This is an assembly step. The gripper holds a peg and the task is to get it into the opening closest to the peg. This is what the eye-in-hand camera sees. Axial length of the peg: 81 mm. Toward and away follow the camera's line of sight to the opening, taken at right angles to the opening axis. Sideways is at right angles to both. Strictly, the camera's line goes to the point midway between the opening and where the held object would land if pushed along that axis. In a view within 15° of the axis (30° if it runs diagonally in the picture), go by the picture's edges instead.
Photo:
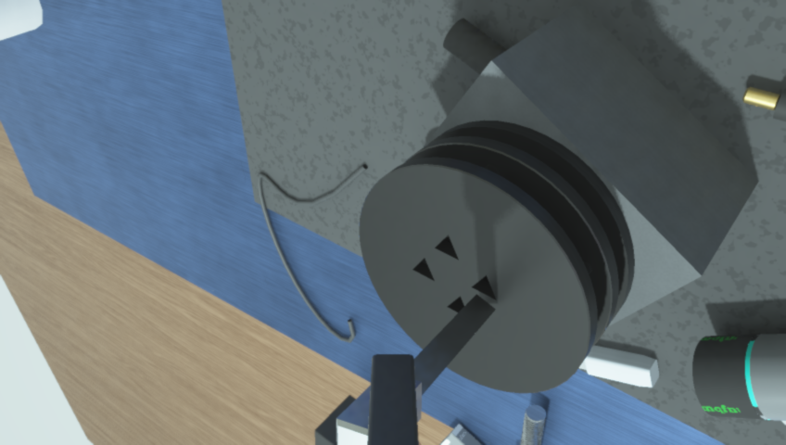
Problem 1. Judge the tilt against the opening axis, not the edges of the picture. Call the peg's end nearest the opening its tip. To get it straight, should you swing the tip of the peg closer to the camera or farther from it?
closer
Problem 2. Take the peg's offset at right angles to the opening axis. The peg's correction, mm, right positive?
-3.6 mm
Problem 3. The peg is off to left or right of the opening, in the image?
Right
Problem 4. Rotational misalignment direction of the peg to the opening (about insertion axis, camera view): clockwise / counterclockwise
counterclockwise
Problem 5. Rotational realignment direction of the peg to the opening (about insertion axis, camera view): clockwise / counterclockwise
clockwise
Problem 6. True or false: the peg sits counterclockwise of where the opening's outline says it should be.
True.
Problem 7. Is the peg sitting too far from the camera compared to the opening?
Yes
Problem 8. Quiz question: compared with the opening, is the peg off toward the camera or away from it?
Away from it
